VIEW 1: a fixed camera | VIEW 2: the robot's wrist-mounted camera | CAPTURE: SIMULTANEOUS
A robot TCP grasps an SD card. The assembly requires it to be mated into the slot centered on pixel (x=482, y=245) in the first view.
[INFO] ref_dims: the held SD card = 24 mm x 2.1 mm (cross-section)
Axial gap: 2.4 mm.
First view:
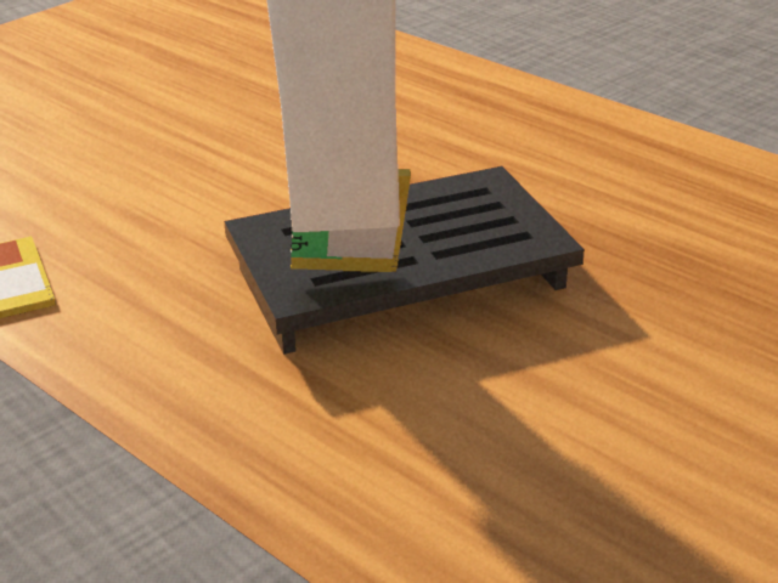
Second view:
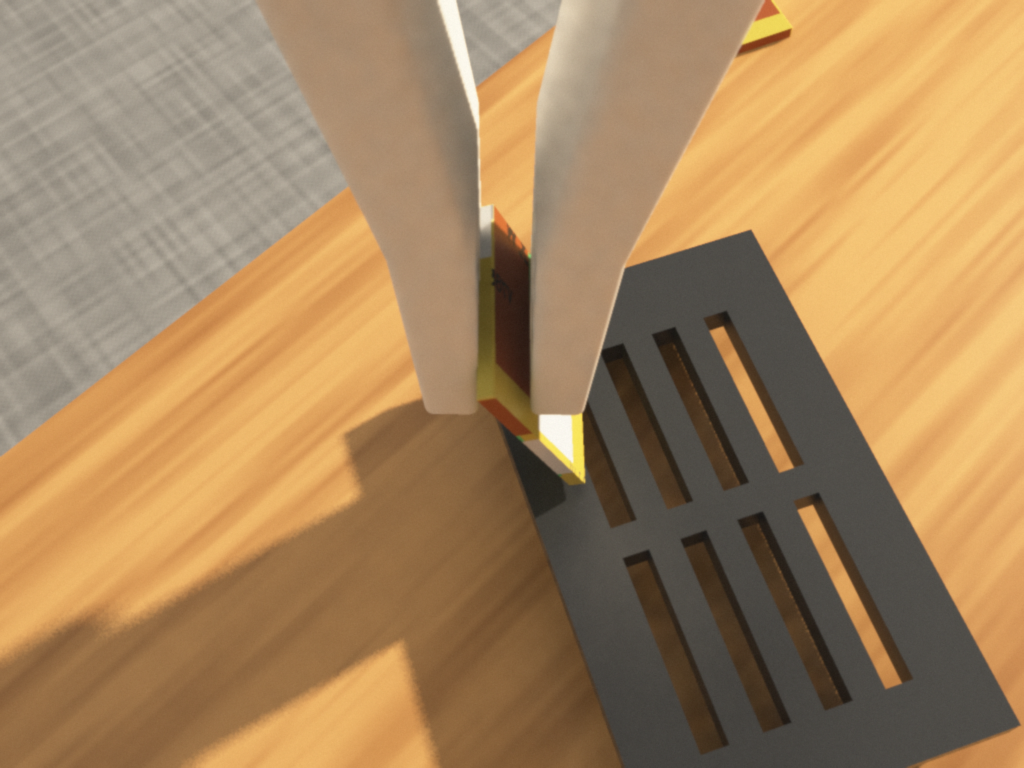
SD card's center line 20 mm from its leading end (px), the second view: [522, 341]
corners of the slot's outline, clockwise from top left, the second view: [622, 558], [649, 549], [729, 744], [700, 755]
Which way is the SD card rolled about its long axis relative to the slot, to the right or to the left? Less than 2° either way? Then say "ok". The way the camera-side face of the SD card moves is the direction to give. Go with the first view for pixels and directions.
left
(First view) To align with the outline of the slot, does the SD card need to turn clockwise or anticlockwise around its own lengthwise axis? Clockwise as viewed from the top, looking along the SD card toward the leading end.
anticlockwise
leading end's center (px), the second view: [574, 400]
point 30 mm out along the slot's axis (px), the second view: [696, 565]
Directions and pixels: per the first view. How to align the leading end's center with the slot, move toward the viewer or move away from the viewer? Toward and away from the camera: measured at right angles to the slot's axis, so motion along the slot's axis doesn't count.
away
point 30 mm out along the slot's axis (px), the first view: [486, 131]
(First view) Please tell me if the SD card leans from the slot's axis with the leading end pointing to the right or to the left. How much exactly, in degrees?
6° left
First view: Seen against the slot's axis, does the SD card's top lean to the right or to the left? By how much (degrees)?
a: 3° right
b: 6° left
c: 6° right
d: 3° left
c
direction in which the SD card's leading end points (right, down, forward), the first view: [-0.09, 0.61, 0.79]
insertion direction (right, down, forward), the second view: [0.05, 0.48, 0.88]
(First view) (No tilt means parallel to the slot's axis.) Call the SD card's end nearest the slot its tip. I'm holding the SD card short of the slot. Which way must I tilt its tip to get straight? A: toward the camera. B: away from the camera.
A
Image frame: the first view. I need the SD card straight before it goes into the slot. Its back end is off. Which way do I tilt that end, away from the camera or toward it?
Away from the camera.
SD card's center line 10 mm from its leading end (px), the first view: [346, 238]
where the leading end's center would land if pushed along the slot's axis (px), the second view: [574, 408]
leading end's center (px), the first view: [343, 267]
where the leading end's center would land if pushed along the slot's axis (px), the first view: [343, 276]
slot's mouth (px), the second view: [673, 647]
